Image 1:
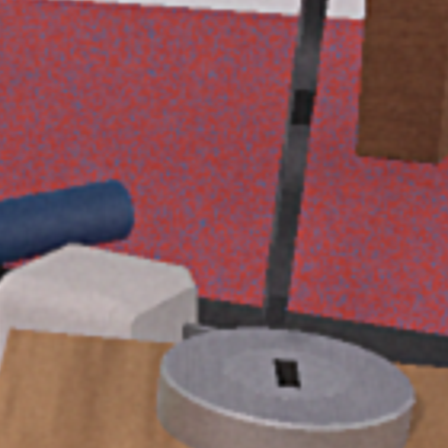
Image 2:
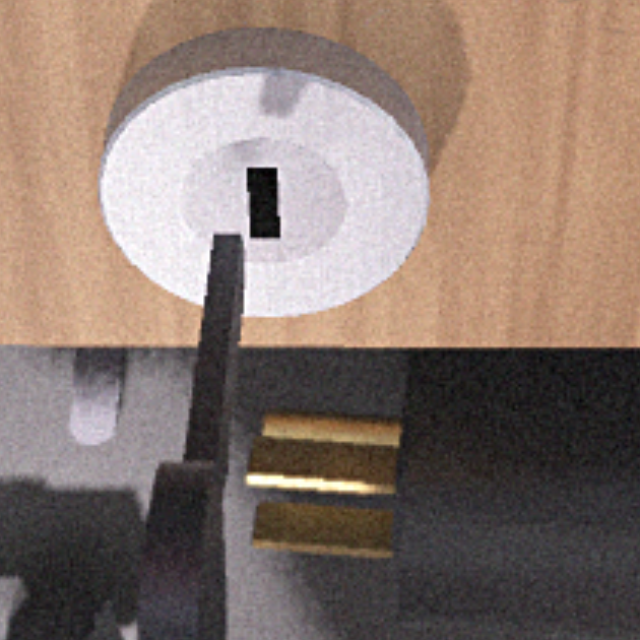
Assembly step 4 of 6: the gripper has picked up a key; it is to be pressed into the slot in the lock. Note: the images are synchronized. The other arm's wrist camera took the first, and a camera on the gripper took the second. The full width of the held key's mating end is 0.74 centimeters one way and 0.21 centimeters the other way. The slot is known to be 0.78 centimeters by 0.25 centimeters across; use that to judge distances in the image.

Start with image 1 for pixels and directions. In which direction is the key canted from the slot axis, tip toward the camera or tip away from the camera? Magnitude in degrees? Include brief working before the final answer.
If it were straight, the key would be seen about 70° from end-on
It's seen about 82° from end-on
Its tail end leans 82 - 70 = 12° away from the camera, so its tip points toward the camera
So: toward, 12°

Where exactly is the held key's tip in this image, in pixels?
(272, 321)

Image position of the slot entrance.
(287, 373)

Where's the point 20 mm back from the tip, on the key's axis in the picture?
(298, 128)

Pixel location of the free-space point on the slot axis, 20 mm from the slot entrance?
(313, 192)

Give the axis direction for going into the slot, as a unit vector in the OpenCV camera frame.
[-0.06, 0.90, 0.43]

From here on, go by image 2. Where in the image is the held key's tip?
(231, 255)

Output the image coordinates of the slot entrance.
(263, 203)

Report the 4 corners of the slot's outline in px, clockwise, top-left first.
(246, 166), (277, 166), (280, 238), (250, 238)

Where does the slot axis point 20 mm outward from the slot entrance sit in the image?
(250, 386)

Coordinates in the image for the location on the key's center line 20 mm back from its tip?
(214, 404)

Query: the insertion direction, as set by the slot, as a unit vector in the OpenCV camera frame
[0.00, -0.69, 0.72]

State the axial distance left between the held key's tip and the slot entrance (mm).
5.8 mm

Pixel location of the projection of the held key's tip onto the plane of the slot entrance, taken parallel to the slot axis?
(235, 205)

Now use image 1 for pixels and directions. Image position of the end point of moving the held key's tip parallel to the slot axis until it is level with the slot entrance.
(265, 372)

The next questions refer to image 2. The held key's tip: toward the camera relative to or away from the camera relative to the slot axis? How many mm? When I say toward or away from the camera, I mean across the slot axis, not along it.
away, 0.5 mm
